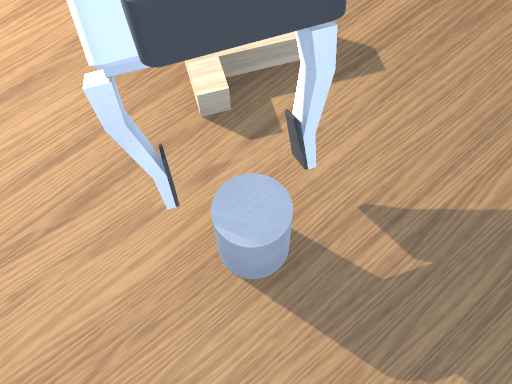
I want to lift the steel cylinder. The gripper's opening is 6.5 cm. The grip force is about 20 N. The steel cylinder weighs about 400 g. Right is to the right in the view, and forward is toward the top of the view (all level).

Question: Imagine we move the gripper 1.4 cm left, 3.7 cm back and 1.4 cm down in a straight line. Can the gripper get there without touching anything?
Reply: No
